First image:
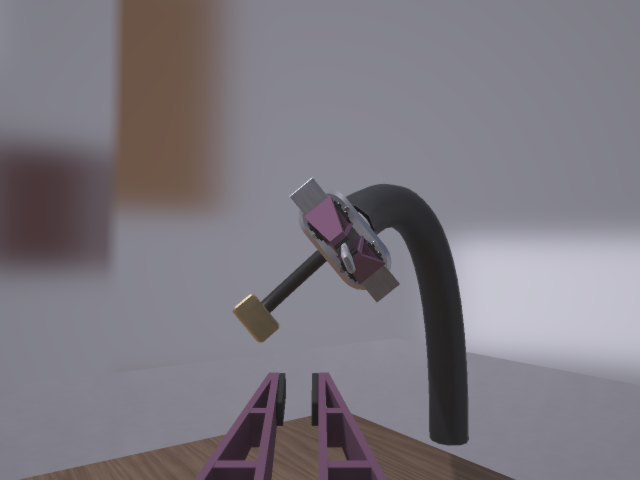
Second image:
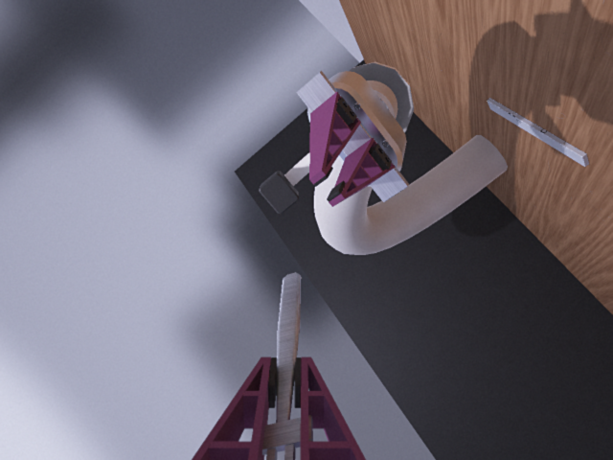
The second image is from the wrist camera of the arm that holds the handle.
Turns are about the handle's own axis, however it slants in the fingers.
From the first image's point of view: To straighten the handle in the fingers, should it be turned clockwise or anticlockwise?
Anticlockwise
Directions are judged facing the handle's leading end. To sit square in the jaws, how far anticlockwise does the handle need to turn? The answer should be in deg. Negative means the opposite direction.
16
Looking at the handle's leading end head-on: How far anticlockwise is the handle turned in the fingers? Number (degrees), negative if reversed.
-16
